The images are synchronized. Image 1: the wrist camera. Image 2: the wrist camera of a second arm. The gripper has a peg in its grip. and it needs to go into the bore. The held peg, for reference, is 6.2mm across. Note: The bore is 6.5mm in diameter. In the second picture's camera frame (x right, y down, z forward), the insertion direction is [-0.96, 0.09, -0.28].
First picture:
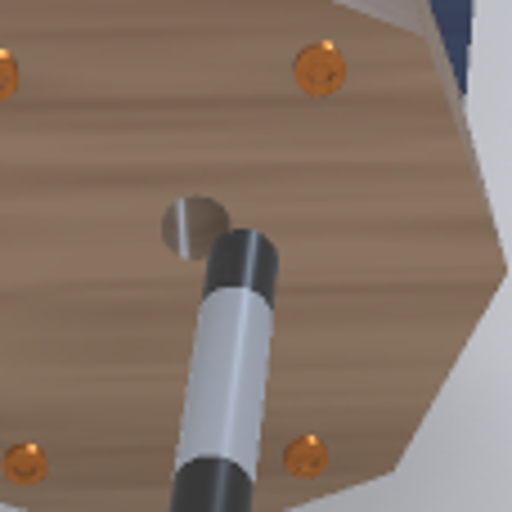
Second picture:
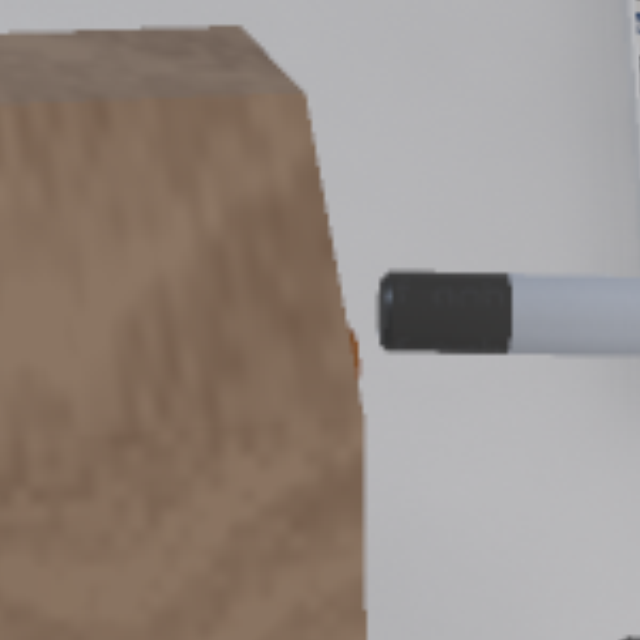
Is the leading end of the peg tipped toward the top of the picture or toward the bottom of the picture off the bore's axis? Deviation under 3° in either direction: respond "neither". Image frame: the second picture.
Up
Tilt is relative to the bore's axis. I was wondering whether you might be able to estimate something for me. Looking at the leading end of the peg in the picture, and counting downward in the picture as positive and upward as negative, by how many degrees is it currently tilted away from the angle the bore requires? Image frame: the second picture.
-5°
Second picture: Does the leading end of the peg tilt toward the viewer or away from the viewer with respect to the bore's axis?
Away
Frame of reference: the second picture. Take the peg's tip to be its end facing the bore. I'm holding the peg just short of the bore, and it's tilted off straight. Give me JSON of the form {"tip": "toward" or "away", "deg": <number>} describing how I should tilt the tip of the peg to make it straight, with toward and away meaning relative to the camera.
{"tip": "toward", "deg": 5}
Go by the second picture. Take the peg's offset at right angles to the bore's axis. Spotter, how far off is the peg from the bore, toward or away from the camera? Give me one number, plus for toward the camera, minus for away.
-1.5 mm
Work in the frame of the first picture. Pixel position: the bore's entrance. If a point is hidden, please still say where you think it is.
(196,228)
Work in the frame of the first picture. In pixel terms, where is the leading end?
(243,257)
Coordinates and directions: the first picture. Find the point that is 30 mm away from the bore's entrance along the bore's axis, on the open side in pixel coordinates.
(210,421)
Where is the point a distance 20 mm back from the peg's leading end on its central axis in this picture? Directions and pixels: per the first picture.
(226,389)
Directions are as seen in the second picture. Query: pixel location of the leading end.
(381,311)
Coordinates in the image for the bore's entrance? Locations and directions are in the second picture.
(274,372)
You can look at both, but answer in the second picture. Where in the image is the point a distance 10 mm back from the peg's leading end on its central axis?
(510,314)
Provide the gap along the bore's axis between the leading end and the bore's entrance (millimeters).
8.9
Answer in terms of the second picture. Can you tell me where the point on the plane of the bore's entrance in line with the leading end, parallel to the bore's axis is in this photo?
(267,318)
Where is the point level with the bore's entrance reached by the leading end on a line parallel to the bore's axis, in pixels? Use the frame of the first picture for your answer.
(238,205)
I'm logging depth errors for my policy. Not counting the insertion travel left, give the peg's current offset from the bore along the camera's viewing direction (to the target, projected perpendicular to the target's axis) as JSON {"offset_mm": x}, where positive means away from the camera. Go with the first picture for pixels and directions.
{"offset_mm": -1.9}
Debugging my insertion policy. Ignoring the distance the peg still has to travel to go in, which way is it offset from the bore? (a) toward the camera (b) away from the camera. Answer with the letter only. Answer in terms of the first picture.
a
